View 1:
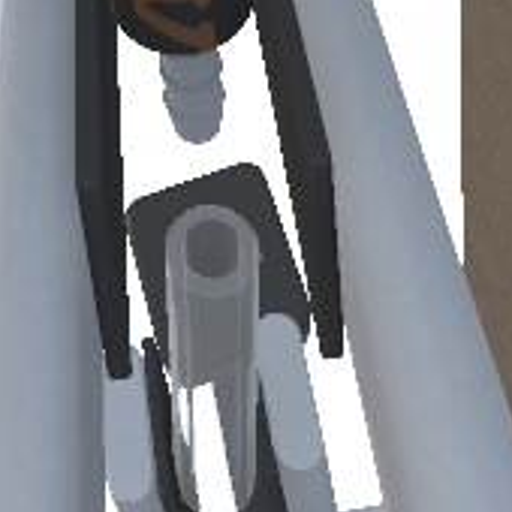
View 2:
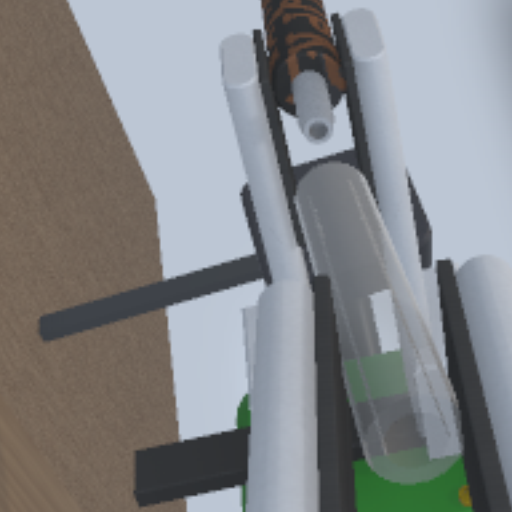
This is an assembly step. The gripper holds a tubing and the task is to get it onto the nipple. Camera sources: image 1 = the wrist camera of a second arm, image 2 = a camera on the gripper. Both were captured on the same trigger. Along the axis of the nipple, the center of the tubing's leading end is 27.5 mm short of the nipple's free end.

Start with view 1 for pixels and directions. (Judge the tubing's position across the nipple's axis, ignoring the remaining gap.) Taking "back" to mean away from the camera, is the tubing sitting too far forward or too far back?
too far back
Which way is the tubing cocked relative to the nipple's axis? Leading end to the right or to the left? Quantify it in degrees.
4° right
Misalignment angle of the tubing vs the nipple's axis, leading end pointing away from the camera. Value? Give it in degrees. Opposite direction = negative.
0
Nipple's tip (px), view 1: (197, 122)
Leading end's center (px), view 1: (212, 248)
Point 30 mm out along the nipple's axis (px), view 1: (216, 281)
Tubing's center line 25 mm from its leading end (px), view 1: (213, 362)
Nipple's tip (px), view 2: (318, 130)
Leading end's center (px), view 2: (331, 195)
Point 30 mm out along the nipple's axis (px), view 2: (336, 217)
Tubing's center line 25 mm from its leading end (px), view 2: (363, 287)
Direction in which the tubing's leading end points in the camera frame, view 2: [-0.15, -0.33, 0.93]
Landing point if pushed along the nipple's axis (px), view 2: (315, 118)
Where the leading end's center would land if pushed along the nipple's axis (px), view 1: (194, 101)
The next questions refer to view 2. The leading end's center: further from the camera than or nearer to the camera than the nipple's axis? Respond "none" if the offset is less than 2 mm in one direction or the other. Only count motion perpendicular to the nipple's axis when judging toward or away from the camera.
Nearer
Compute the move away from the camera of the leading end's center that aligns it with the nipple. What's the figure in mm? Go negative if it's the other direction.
2.5
